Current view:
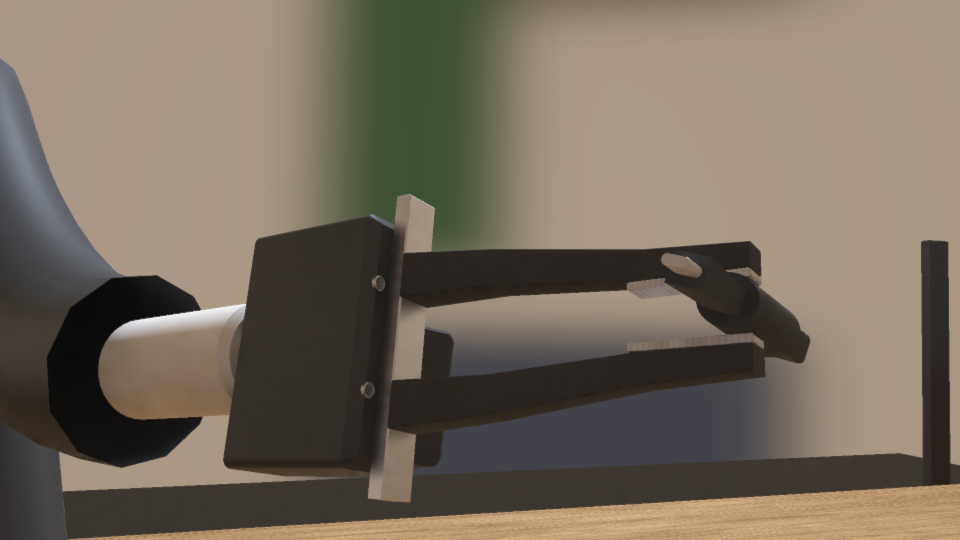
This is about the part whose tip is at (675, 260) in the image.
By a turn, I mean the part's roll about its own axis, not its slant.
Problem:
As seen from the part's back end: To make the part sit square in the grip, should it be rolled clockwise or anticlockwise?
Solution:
Clockwise
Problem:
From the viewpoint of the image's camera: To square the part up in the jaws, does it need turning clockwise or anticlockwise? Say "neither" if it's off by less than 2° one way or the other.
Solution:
Anticlockwise
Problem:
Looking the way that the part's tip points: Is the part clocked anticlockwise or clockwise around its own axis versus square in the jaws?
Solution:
Anticlockwise
